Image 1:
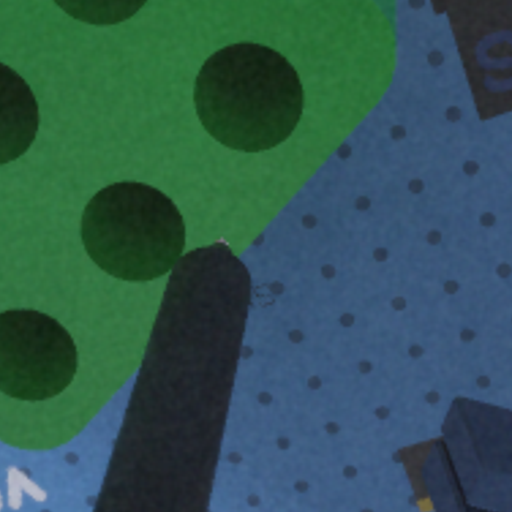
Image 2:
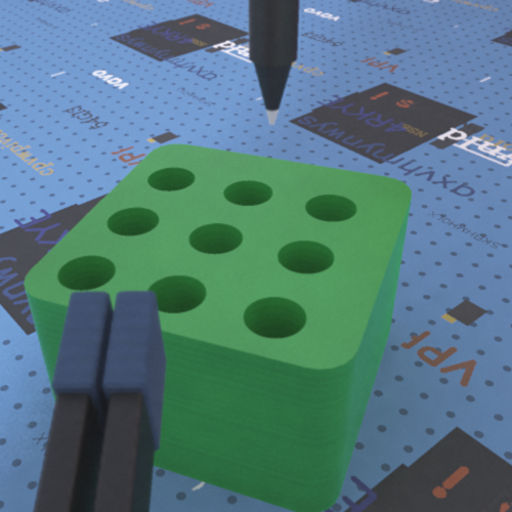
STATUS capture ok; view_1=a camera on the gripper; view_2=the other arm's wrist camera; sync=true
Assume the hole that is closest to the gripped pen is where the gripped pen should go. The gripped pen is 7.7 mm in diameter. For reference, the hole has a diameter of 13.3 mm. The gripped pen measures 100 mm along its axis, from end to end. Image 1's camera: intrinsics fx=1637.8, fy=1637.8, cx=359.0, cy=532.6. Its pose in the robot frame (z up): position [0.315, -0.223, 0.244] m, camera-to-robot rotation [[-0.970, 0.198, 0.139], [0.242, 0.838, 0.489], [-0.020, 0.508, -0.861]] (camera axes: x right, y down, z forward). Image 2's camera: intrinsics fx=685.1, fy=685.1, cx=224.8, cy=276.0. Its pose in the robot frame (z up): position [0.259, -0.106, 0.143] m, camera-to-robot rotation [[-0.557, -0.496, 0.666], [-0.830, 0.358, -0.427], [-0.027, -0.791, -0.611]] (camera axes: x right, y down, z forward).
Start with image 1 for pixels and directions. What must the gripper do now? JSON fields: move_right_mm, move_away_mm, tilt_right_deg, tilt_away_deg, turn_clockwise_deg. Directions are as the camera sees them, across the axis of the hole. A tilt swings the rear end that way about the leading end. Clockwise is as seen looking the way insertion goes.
{"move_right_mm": -1.3, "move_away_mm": -1.4, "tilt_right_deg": 0, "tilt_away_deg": 0, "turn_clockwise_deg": 0}
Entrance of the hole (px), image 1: (248, 98)
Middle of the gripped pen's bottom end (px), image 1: (222, 242)
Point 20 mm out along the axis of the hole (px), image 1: (234, 149)
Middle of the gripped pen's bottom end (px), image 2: (272, 123)
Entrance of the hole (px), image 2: (274, 317)
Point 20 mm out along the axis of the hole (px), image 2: (276, 238)
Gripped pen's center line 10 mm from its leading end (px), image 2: (272, 65)
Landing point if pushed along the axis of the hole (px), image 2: (268, 321)
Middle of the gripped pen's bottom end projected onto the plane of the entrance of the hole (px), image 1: (255, 112)
